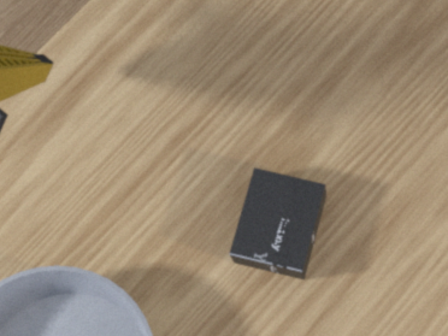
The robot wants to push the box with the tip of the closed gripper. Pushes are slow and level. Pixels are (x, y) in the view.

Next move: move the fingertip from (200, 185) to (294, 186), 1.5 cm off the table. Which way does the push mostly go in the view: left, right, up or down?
right

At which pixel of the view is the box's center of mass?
(279, 224)

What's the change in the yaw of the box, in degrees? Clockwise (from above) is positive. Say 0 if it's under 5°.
37
